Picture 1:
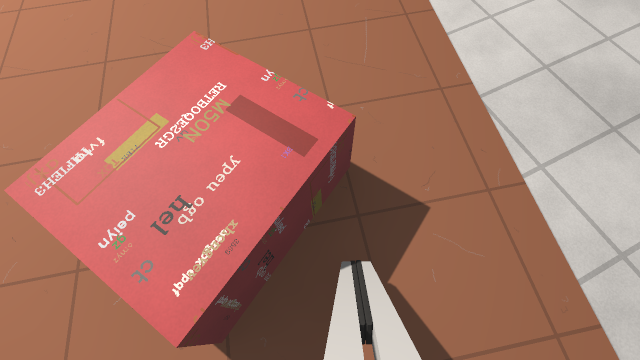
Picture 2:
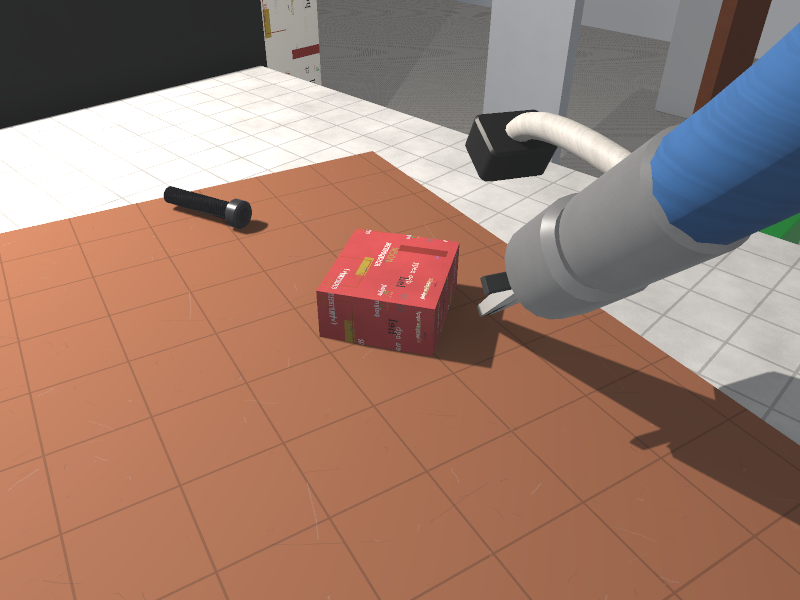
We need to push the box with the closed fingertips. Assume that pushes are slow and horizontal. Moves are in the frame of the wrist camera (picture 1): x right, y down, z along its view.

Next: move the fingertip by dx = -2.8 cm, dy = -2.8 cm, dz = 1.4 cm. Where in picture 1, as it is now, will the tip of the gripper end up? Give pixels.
(284, 190)

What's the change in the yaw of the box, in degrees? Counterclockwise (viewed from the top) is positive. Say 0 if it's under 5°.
11

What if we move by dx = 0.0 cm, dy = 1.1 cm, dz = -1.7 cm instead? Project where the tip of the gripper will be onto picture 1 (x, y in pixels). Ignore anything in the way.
(361, 316)

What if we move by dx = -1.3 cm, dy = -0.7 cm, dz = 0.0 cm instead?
(321, 249)
